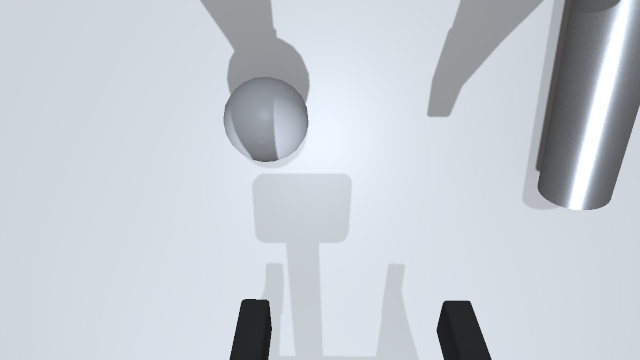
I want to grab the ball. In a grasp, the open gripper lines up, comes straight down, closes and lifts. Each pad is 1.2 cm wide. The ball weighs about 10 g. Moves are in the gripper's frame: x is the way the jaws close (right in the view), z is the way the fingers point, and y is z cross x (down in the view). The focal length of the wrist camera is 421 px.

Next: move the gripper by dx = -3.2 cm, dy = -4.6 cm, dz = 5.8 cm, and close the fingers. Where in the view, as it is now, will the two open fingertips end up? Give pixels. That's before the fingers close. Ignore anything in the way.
[190, 100] and [333, 100]

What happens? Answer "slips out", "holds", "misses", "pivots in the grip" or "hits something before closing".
holds

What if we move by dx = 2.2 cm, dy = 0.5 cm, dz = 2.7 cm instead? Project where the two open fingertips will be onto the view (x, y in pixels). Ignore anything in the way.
[338, 263] and [480, 264]

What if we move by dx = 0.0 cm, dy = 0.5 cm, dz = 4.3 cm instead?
[282, 235] and [412, 235]

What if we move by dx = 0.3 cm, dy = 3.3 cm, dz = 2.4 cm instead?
[289, 319] and [419, 320]

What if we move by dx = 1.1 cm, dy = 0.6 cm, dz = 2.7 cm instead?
[310, 266] and [451, 267]

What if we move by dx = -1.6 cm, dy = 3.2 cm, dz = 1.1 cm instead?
[236, 345] and [376, 346]

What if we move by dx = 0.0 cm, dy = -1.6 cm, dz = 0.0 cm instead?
[267, 278] and [447, 279]
